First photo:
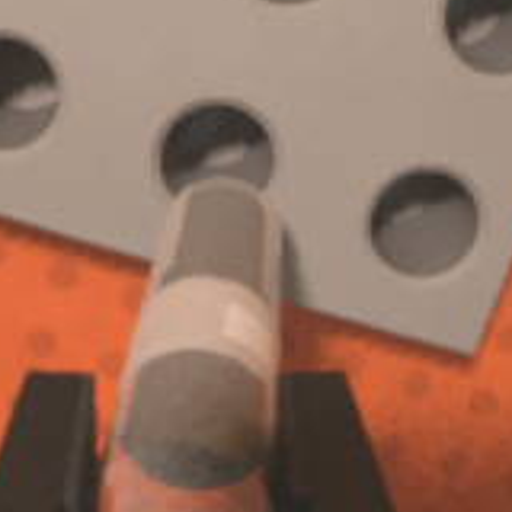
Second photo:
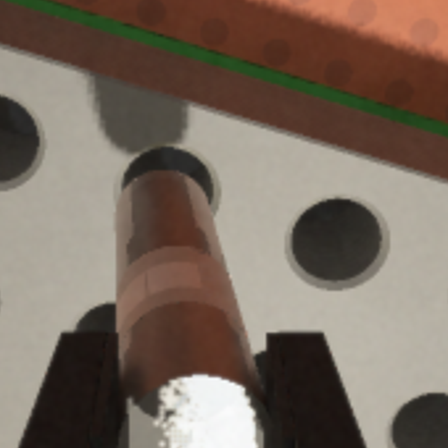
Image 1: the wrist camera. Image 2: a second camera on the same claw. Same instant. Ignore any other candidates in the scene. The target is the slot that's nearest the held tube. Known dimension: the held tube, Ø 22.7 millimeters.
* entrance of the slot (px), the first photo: [217, 163]
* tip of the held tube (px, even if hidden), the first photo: [222, 230]
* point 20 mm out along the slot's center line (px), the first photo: [219, 188]
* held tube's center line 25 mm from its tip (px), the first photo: [215, 280]
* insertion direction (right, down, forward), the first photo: [0.00, -0.25, 0.97]
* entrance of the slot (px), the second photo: [167, 193]
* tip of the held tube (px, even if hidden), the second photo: [162, 213]
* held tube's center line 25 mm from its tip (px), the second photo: [168, 252]
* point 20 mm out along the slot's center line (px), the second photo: [165, 221]
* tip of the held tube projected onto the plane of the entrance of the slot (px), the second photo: [165, 172]
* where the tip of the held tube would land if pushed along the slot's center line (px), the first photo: [218, 189]
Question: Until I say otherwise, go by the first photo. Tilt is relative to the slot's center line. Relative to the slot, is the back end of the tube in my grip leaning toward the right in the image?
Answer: No
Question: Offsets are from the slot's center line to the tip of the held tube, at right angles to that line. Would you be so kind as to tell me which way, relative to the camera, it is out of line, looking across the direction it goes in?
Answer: Away from the camera
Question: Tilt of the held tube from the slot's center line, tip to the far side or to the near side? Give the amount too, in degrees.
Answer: 2.4° to the near side
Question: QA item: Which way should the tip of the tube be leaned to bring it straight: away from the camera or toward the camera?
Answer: The tip should be leaned 2.4° away from the camera.
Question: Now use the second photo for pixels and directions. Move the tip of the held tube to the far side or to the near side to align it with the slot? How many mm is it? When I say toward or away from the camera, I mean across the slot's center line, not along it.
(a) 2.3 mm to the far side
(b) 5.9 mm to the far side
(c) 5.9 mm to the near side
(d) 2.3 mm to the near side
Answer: b
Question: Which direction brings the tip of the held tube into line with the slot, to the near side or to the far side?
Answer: far side
